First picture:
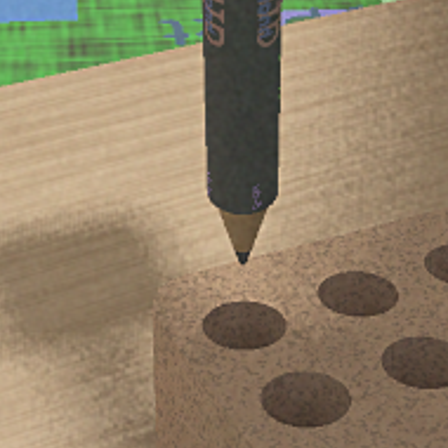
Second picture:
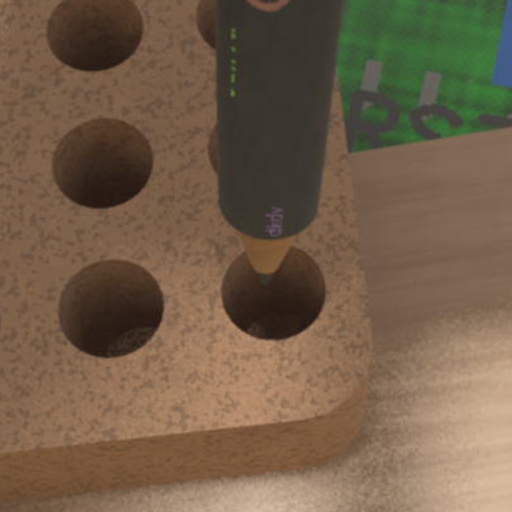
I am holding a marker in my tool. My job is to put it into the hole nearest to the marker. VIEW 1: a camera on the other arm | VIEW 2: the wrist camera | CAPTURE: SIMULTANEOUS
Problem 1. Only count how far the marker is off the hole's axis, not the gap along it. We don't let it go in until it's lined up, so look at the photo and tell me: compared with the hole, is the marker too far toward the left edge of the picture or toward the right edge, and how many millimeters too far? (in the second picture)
Toward the left edge, 1.0 mm
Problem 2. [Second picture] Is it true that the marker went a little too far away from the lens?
No
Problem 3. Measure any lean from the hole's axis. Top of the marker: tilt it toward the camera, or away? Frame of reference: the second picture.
Toward
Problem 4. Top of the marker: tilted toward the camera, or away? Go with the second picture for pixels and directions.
Away
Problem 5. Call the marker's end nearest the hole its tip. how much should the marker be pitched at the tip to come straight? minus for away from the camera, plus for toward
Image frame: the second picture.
-11°
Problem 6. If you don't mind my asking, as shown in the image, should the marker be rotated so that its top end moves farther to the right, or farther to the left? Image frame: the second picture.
Its top end should move 6° farther to the left.
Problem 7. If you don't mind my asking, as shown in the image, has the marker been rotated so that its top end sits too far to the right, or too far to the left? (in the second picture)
Its top end sits 6° too far to the right.
